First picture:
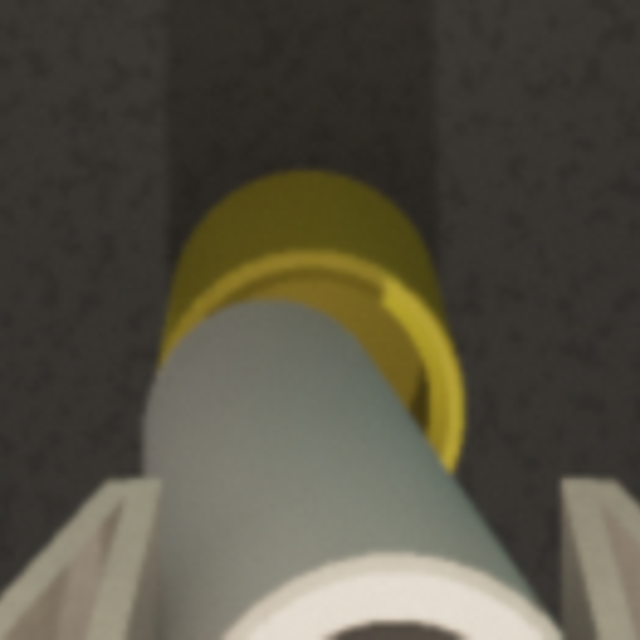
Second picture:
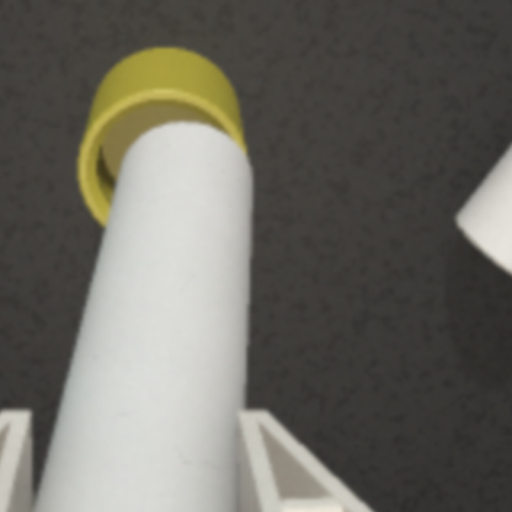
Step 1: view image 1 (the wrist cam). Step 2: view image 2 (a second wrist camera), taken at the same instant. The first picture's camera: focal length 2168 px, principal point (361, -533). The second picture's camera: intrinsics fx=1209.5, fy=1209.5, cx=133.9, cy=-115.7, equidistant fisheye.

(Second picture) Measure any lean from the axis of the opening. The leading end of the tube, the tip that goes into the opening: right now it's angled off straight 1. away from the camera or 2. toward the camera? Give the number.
2
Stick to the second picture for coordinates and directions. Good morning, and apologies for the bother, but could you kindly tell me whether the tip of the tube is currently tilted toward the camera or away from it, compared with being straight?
Toward
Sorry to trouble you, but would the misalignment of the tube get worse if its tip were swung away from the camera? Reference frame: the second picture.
No
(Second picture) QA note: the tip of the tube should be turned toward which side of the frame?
Left
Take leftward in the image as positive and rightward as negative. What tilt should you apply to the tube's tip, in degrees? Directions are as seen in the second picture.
4°
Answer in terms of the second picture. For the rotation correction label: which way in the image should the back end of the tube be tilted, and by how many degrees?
Right, 4°
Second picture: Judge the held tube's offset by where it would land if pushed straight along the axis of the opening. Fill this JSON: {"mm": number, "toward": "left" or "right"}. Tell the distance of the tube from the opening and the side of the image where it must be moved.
{"mm": 3.8, "toward": "left"}
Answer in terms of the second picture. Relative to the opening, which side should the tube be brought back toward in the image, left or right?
Left
